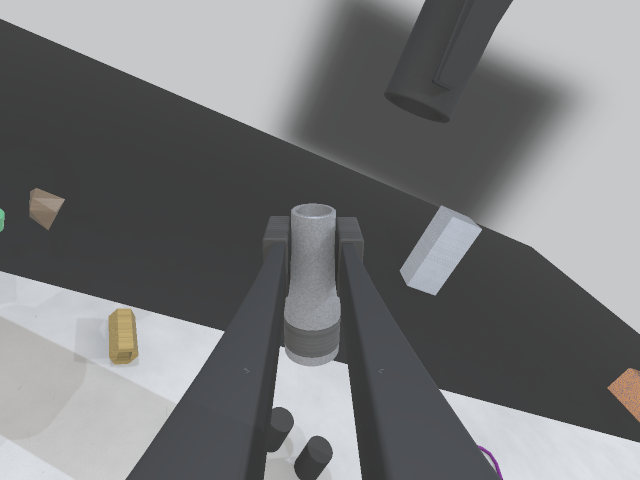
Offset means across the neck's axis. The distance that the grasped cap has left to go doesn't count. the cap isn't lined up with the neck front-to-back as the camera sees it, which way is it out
back, away from the camera
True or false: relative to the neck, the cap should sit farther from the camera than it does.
False
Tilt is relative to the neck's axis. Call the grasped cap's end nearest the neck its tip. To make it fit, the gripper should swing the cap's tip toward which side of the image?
Right
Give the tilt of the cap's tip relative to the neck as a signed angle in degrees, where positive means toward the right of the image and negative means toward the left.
-21°
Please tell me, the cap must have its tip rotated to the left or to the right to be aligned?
To the right.
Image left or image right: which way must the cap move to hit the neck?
Image left
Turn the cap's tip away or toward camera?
away
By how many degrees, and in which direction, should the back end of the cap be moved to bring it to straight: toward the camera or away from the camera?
11°, toward the camera
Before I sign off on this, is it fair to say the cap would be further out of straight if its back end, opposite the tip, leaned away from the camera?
Yes
